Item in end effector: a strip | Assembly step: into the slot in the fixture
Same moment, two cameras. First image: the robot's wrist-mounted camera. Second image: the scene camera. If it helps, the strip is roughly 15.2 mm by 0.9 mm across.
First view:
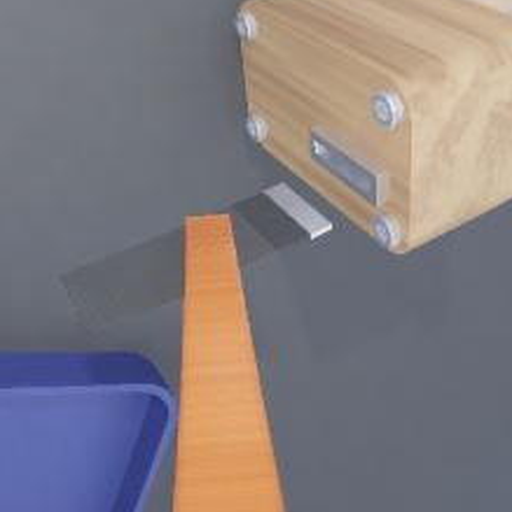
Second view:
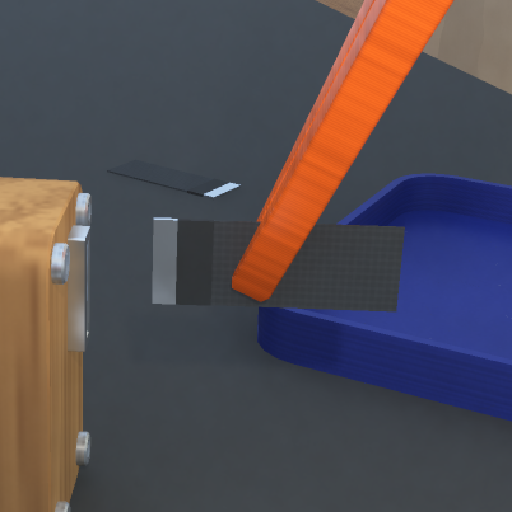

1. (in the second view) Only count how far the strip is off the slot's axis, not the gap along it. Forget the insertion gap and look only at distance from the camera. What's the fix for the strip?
Move it away from the camera.
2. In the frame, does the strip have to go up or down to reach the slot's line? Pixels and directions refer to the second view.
It has to go down in the frame.
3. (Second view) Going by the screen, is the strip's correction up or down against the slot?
The correction is down on the screen.
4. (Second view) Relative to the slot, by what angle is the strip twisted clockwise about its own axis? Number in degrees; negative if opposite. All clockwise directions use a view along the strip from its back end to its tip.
0
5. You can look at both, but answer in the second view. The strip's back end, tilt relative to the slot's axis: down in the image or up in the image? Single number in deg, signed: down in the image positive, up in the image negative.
-1
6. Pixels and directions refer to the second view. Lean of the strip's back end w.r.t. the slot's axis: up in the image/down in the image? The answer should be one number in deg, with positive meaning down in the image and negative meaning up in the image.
-1
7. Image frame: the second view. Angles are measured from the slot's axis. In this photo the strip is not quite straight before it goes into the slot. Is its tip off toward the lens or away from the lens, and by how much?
Toward the lens, 2°
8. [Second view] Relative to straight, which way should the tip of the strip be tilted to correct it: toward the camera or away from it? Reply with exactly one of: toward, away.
away
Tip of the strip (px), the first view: (306, 204)
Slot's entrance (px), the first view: (341, 166)
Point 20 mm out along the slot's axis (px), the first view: (242, 205)
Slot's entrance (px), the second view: (87, 289)
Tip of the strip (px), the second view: (152, 261)
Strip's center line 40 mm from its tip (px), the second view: (391, 269)
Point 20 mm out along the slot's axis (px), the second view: (205, 296)
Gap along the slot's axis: 10.9 mm
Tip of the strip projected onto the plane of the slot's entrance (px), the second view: (88, 257)
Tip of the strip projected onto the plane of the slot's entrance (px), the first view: (360, 182)
